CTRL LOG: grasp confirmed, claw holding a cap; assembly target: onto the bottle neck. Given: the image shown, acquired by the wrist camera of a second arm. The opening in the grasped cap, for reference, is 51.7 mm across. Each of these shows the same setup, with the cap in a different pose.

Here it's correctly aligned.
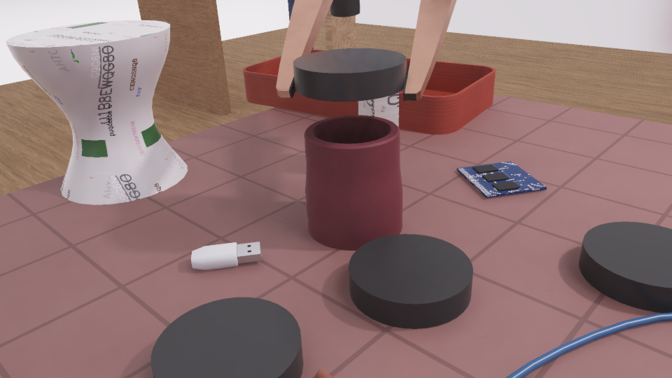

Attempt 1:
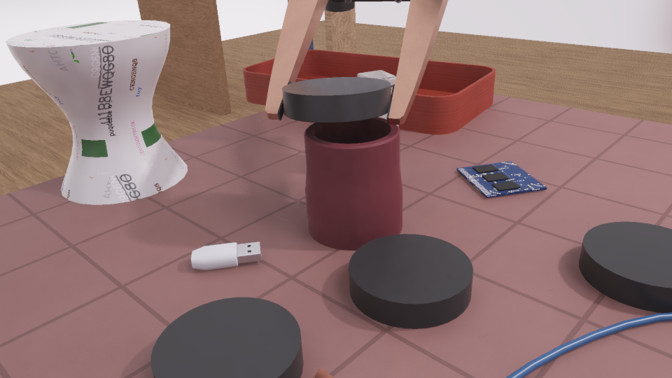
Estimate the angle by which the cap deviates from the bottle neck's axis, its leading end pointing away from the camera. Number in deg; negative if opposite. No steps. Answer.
-6
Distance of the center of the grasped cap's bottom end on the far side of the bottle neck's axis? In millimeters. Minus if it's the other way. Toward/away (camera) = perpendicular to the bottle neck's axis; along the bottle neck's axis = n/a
4.6
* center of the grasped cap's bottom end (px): (337, 110)

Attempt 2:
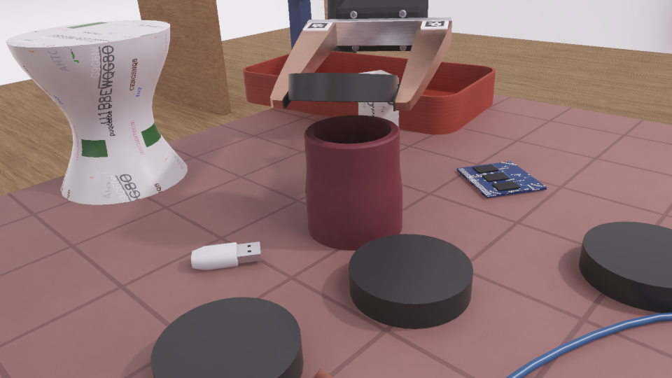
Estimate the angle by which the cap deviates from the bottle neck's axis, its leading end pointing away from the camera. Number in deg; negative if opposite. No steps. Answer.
-16
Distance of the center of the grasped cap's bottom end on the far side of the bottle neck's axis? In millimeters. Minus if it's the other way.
3.6
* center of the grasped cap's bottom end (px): (342, 101)

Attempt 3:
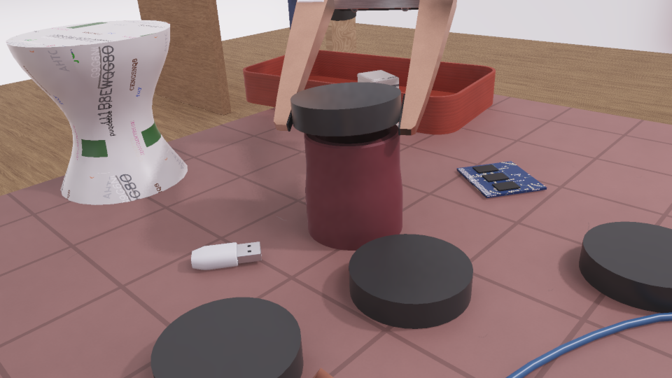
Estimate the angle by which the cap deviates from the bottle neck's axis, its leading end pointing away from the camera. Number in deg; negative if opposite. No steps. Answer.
-2
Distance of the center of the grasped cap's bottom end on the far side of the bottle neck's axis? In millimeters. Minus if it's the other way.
-2.1
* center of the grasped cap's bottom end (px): (347, 119)

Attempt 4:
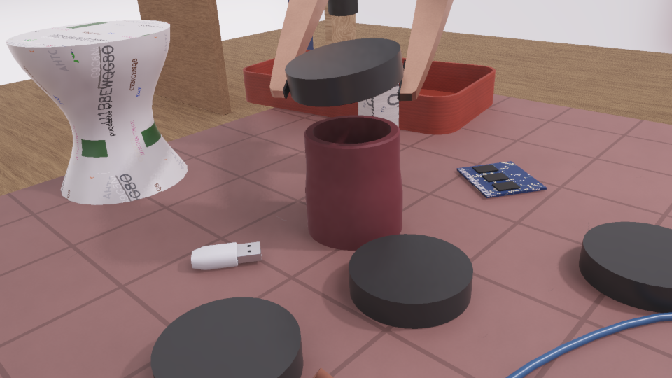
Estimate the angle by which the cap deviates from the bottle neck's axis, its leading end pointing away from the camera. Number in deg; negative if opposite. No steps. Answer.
5
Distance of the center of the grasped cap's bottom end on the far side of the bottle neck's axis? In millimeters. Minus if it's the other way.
-8.1
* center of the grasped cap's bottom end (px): (347, 83)

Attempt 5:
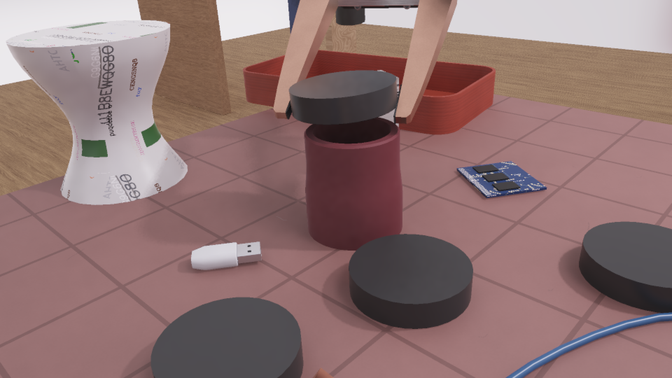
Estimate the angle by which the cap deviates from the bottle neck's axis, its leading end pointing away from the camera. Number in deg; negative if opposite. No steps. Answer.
-1
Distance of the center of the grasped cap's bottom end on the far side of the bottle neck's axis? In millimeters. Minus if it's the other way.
6.8
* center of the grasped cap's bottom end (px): (344, 107)

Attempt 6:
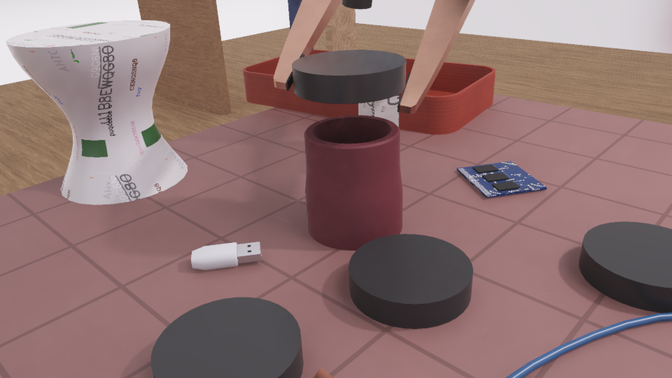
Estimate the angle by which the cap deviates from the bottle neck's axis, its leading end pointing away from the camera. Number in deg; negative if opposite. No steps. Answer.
0
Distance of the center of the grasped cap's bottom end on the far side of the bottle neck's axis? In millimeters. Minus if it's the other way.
-2.6
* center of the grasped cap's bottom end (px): (349, 87)

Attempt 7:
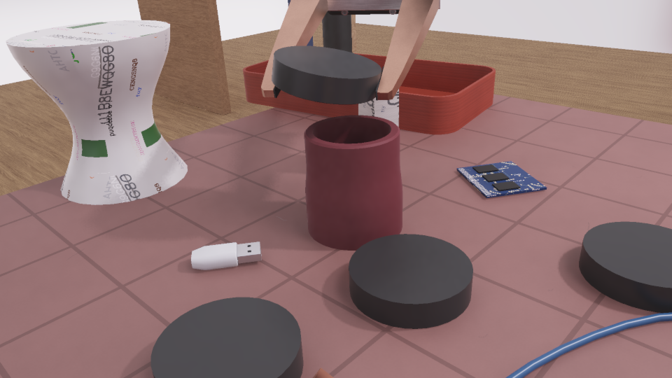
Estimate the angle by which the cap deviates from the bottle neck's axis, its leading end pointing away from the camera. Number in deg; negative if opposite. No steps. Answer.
3
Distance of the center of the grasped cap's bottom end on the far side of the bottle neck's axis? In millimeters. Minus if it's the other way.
11.3
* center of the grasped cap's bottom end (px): (324, 85)
